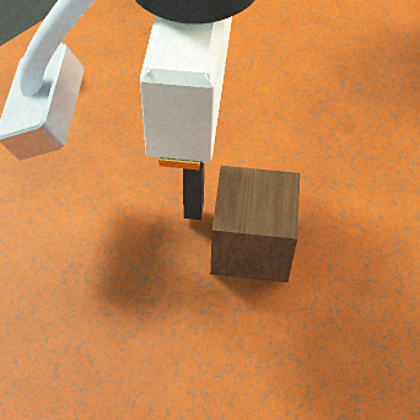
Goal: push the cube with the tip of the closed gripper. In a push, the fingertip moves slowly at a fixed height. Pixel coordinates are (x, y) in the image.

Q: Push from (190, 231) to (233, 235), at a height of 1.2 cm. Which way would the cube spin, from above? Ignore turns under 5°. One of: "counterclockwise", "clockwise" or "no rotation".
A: no rotation
